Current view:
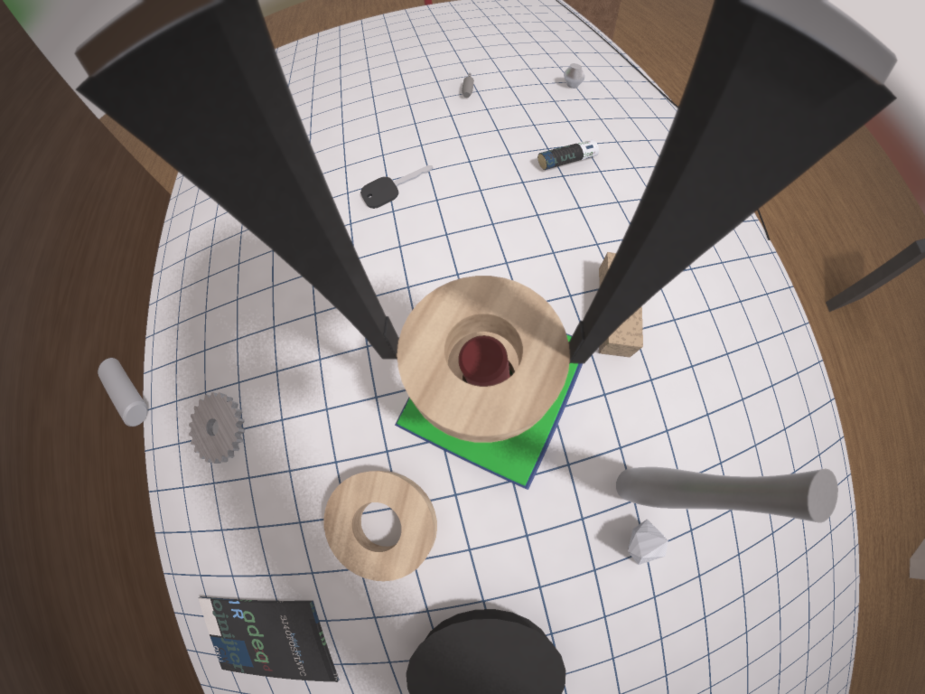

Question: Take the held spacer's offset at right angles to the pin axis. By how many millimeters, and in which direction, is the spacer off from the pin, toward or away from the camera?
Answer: 7.9 mm toward the camera
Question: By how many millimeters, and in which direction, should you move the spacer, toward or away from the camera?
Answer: 7.9 mm away from the camera
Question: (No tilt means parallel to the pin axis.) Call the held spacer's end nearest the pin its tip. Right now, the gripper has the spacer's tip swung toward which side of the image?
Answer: Left
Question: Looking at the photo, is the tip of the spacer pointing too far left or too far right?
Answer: It's pointing too far left.
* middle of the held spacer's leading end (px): [483, 364]
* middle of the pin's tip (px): [482, 357]
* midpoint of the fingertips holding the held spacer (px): [483, 354]
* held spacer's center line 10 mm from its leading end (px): [483, 354]
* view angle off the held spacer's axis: 20°
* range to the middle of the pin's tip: 16.4 cm
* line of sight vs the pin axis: 19°
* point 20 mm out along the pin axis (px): [477, 340]
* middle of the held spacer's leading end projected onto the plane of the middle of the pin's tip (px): [486, 374]
